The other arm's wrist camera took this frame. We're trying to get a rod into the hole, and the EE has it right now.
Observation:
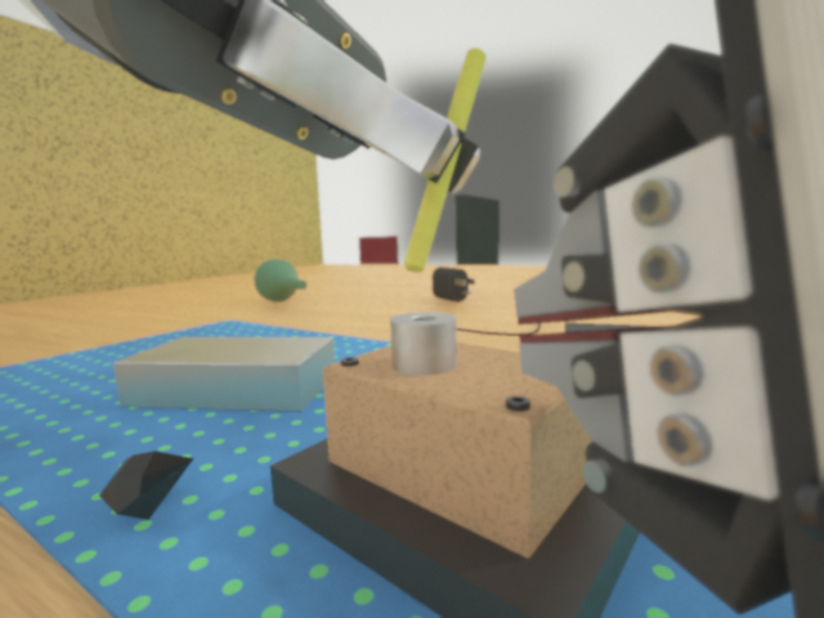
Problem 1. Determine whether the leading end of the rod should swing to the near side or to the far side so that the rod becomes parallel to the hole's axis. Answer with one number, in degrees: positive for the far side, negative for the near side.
17
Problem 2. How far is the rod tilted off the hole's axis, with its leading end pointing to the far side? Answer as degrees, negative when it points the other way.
-17
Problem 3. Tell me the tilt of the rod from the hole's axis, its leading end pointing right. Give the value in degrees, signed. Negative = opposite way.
-18
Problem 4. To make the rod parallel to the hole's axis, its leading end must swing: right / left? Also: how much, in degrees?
18° right
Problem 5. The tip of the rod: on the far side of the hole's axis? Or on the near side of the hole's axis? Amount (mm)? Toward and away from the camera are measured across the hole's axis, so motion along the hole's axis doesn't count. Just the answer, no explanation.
1.1 mm to the far side
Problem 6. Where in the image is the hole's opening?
[423, 318]
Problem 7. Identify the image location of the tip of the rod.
[412, 270]
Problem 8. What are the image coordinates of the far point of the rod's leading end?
[412, 272]
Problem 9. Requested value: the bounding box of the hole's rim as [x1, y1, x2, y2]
[411, 315, 435, 320]
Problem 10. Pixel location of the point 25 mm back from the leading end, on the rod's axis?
[437, 185]
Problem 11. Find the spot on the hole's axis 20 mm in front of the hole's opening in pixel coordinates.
[421, 244]
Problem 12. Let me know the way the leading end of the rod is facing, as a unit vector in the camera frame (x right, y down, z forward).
[-0.28, 0.95, -0.10]
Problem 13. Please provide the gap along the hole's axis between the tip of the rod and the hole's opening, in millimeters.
12.9
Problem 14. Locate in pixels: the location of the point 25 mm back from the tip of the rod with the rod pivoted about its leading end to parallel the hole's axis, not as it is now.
[409, 175]
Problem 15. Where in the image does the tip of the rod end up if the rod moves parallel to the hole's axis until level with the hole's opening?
[414, 317]
